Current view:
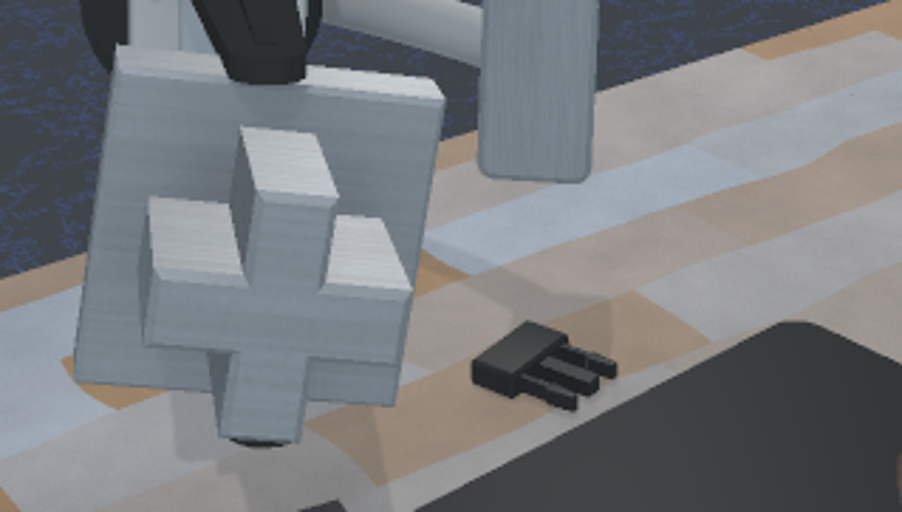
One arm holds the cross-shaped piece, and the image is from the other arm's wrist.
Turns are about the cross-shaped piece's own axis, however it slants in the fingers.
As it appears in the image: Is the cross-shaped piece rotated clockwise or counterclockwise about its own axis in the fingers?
Clockwise
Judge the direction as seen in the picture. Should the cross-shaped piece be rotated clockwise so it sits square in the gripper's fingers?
No
